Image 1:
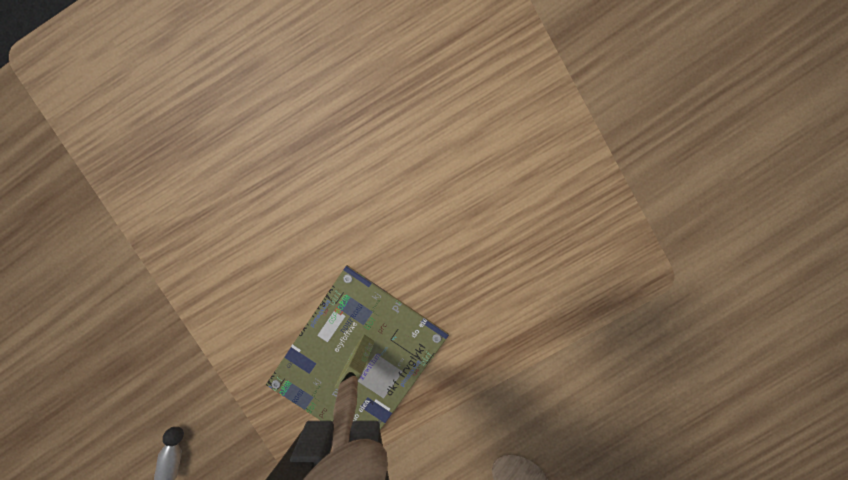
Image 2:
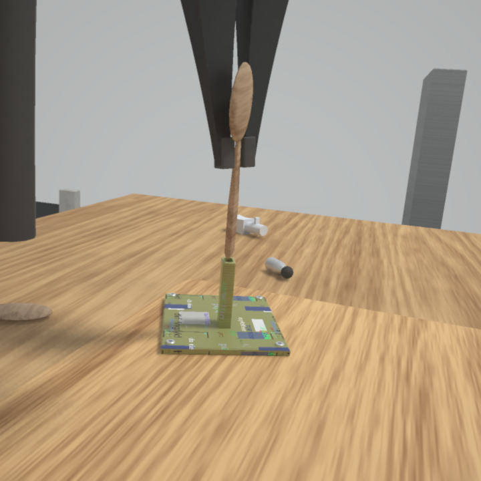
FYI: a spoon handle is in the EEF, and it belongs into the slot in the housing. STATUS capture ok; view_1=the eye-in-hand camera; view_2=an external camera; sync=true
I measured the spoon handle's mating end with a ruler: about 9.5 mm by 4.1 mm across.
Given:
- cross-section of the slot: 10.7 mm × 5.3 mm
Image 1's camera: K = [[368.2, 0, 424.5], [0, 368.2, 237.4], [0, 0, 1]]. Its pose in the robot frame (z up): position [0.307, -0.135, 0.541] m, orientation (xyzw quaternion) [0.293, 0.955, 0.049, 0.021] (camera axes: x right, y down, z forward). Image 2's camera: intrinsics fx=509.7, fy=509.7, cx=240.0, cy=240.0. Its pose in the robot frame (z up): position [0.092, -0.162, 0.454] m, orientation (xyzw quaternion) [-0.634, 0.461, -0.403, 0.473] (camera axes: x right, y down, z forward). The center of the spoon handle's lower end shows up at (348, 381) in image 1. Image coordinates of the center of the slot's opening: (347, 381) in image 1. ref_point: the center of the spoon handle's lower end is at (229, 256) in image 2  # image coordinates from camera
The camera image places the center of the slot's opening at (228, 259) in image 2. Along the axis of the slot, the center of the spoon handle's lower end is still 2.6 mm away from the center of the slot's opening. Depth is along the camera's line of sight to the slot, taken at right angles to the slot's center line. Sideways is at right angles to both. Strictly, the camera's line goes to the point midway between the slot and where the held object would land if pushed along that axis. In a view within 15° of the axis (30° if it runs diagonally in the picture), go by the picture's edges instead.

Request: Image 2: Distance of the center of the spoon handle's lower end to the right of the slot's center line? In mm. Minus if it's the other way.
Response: 0.2
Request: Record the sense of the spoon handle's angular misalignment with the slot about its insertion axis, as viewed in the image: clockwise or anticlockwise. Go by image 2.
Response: clockwise
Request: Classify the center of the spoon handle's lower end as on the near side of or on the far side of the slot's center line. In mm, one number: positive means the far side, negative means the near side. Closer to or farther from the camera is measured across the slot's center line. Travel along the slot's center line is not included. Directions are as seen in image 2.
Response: -1.8
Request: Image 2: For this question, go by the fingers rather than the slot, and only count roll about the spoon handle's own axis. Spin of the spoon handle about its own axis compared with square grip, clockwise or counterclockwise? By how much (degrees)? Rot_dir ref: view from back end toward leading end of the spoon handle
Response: counterclockwise, 29 deg
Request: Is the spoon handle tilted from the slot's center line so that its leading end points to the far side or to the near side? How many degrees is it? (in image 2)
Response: far side, 16 deg
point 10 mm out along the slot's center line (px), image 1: (343, 391)
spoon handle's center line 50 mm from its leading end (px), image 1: (343, 418)
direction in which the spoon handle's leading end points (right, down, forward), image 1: [-0.17, 0.11, 0.98]
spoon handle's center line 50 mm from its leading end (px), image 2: (234, 182)
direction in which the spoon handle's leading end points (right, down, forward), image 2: [-0.08, 0.87, 0.49]
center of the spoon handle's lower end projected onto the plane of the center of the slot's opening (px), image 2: (228, 260)
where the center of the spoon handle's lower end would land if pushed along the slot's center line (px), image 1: (349, 378)
